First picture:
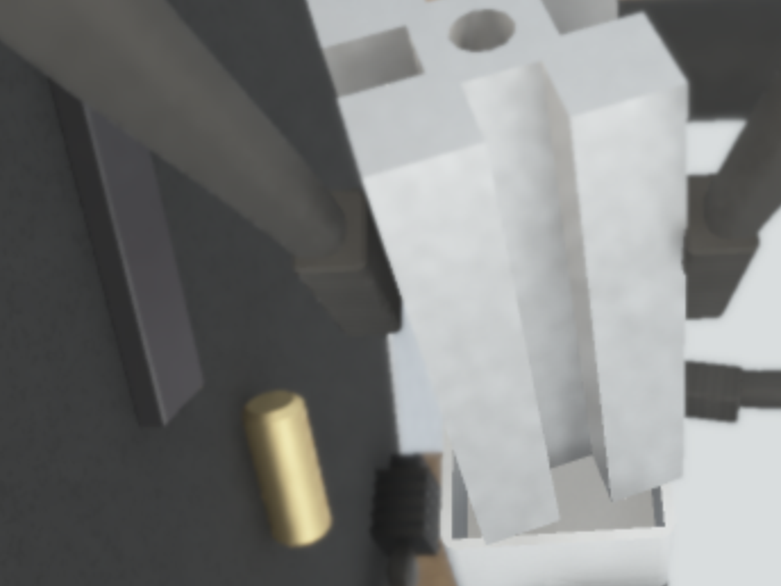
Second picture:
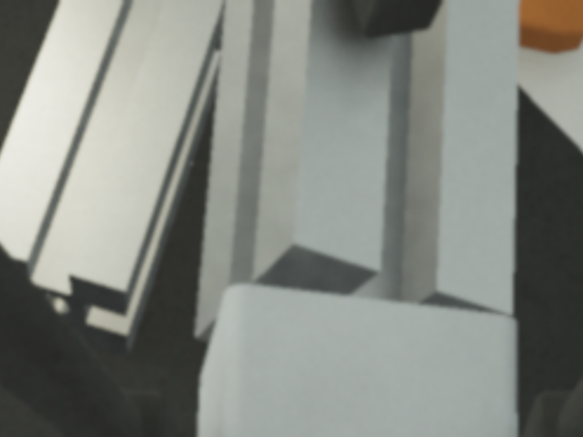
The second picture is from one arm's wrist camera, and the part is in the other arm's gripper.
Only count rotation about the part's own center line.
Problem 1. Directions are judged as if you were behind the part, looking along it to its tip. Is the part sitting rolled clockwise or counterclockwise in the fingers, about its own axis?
Counterclockwise
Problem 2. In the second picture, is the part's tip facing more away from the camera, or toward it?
Toward
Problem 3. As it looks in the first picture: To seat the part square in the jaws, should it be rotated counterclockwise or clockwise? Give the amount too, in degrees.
Clockwise, 16°
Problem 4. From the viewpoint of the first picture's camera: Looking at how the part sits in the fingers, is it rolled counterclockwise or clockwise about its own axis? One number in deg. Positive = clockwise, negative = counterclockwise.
-16
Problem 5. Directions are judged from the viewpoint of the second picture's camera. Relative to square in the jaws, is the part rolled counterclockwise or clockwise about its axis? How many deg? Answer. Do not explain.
Clockwise, 16°
